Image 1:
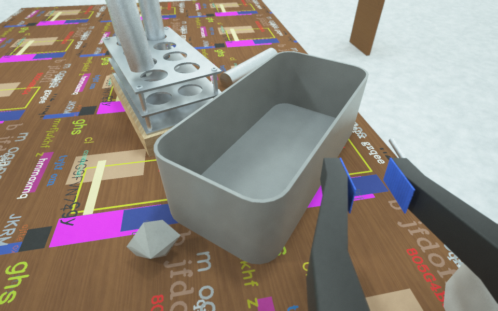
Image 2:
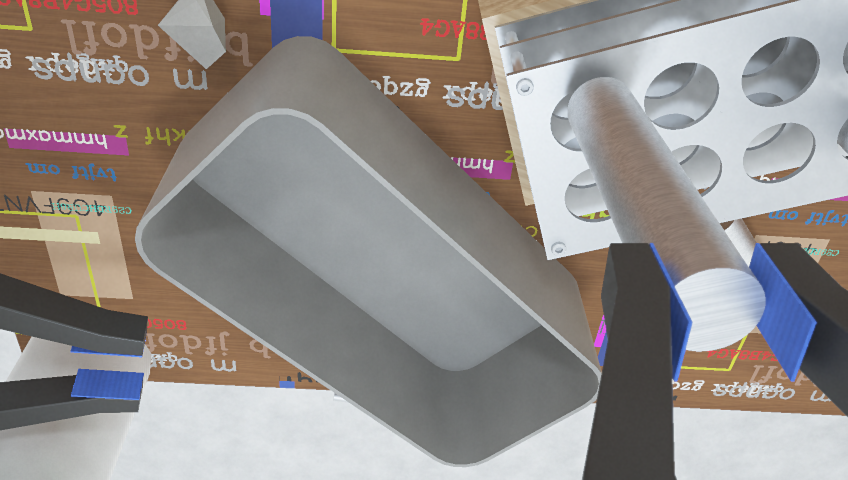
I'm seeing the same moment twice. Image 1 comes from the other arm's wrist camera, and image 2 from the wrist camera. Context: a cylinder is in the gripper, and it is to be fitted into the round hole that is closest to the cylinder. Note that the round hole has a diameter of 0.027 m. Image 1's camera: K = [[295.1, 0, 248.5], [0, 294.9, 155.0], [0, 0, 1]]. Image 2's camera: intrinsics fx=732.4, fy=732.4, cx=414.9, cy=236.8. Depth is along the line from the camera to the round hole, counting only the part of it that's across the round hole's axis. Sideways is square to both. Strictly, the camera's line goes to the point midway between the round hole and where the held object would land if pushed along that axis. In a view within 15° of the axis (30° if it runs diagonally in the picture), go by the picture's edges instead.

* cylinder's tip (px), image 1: (142,66)
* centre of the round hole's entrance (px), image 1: (154,75)
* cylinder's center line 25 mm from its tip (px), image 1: (133,41)
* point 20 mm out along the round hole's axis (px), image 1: (149,55)
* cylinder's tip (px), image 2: (600,108)
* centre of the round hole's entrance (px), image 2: (586,120)
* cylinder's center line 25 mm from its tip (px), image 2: (616,138)
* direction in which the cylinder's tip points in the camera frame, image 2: [0.00, -0.54, 0.84]
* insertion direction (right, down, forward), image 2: [0.00, -0.60, 0.80]
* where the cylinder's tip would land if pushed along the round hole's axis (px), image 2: (595,97)
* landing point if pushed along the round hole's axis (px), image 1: (144,75)
